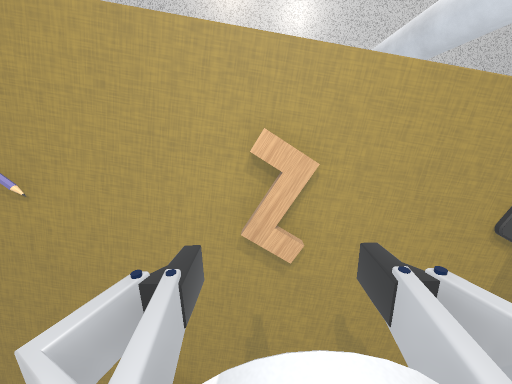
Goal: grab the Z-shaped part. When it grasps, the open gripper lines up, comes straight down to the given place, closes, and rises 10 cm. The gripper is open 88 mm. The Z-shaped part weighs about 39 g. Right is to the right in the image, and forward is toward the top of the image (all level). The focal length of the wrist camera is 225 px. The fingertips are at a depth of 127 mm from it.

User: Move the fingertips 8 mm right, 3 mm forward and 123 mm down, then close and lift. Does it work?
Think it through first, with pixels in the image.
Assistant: Open fingertips: (237, 197) and (318, 195)
Their height above the table: 5 mm
Way in: clear.
The fingers overlap it by 8 mm from their tips.
Width at the pads: 45 mm
Once gripped, the pads press on it head-on.
Weight: about 39 g
Center of mass: (278, 199), 4 mm horizontally from the middle of where it's gripped
The pads can hold that.
Answer: Yes
